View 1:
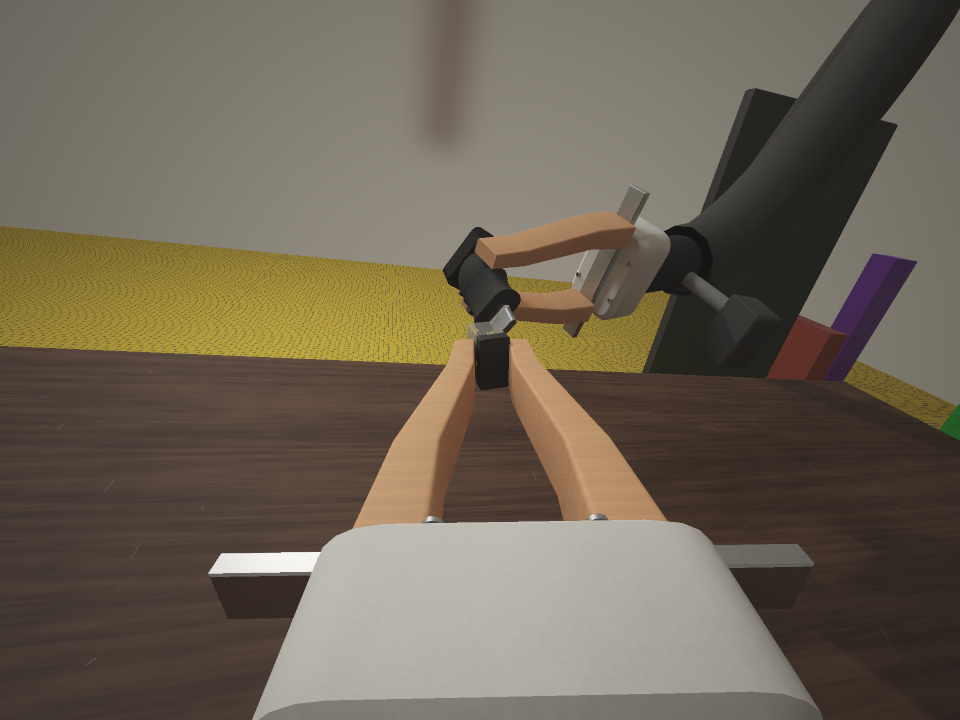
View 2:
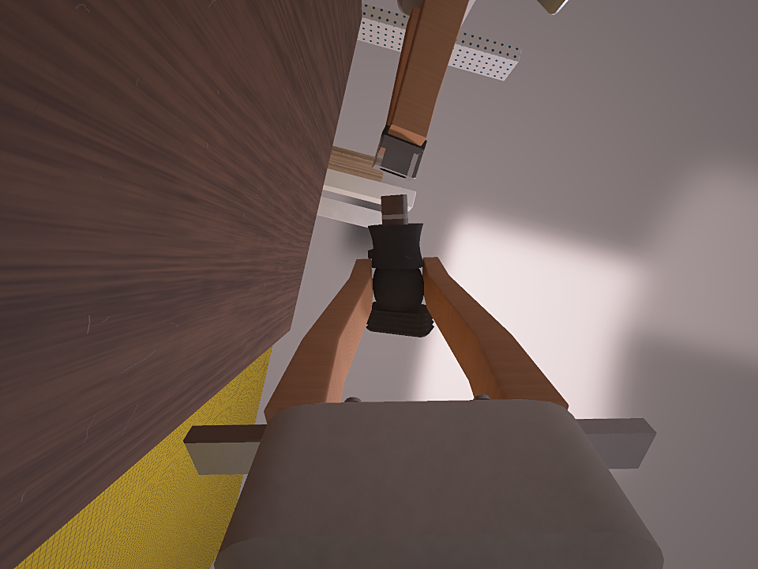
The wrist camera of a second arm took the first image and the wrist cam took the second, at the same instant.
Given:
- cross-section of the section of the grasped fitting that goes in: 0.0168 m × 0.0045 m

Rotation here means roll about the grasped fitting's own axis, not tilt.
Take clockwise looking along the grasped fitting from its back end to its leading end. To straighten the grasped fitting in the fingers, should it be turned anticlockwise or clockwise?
Clockwise
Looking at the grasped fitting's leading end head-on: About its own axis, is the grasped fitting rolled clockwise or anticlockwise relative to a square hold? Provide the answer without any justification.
Clockwise
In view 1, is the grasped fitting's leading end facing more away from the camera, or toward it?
Toward
